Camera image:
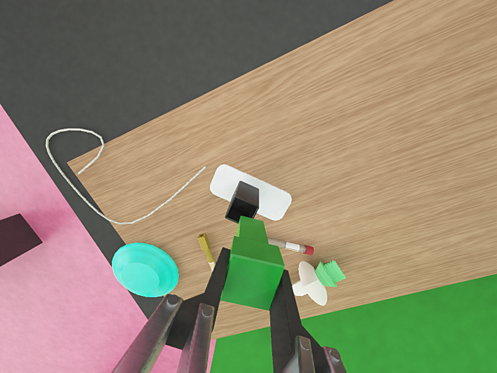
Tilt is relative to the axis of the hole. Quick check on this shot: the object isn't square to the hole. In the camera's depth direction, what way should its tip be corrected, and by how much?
Toward the camera, 8°
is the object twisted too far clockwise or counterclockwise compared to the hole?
counterclockwise
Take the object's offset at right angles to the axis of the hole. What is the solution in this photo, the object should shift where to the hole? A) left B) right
A
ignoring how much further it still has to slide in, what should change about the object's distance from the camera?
make it closer
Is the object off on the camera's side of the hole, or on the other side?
the other side
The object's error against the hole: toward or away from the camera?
Away
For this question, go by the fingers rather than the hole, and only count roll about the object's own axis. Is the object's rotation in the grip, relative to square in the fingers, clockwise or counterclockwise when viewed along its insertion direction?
Counterclockwise
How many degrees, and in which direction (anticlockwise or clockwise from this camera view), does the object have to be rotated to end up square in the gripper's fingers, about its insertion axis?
7°, clockwise
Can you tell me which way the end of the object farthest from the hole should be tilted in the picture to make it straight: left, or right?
Left
